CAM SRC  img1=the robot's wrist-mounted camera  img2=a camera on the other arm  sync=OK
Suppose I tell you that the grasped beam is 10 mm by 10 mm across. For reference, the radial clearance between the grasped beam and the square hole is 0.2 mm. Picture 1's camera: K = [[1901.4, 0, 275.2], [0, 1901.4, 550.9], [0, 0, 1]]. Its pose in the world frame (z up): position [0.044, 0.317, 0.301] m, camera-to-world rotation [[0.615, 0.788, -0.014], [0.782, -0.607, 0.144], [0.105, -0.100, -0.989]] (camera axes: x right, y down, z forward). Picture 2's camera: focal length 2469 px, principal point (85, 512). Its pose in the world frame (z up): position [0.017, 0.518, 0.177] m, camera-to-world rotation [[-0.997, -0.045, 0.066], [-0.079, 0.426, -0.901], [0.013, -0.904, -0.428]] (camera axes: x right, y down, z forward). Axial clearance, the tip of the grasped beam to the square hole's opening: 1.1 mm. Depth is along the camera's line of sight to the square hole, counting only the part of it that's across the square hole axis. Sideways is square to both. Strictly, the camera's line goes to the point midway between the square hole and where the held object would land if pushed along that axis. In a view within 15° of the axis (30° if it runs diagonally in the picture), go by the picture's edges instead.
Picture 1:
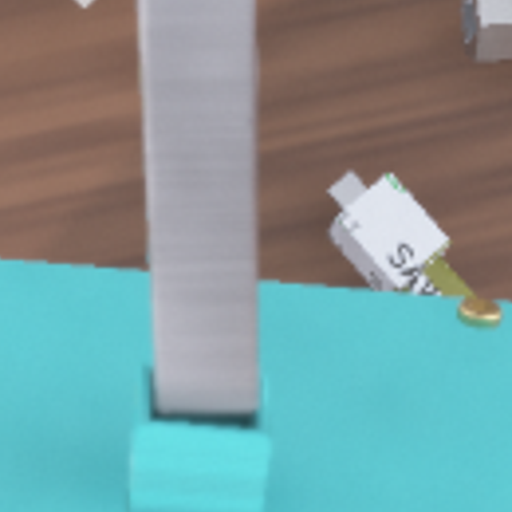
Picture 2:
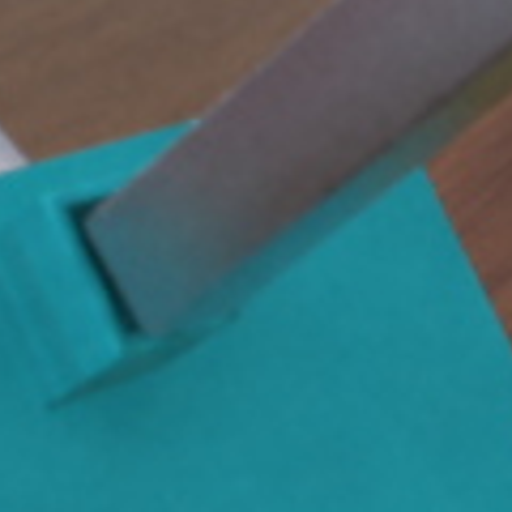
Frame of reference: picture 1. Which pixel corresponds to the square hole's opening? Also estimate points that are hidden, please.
(203, 398)
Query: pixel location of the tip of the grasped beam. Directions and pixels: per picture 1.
(206, 382)
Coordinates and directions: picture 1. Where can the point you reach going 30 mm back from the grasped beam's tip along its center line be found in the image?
(199, 98)
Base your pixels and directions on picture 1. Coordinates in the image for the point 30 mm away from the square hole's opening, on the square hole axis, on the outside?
(234, 105)
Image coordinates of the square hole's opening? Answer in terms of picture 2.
(145, 255)
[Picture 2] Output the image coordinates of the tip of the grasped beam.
(159, 267)
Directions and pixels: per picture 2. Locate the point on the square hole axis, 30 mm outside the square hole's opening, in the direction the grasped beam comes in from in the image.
(411, 61)
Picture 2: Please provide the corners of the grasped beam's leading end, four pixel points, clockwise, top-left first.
(81, 219), (169, 197), (235, 313), (149, 339)
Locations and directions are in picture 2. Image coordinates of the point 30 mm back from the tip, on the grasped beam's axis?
(443, 31)
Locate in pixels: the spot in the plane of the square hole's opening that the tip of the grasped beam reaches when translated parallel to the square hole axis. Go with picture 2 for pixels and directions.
(151, 272)
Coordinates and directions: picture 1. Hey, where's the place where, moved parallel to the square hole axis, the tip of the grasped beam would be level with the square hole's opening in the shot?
(205, 392)
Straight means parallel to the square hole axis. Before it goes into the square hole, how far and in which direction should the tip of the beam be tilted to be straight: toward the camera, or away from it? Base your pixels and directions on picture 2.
7.6° away from the camera
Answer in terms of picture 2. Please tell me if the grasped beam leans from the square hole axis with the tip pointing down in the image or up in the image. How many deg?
down, 3.2 degrees
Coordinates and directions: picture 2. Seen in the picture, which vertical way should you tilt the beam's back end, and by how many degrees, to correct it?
Down, 3.2°
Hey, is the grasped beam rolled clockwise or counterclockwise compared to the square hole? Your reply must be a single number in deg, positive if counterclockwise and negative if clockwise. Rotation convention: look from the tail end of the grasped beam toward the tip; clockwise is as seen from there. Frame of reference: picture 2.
0.2
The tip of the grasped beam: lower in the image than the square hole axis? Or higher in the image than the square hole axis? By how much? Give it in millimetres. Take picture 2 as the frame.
lower, 1.3 mm
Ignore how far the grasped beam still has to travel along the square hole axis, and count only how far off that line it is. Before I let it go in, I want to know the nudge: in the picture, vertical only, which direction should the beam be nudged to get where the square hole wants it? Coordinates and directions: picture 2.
Up
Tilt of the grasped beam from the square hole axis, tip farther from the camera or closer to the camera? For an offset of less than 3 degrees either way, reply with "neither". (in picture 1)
farther
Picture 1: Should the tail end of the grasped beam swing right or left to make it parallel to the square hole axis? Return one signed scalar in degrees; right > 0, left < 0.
6.3
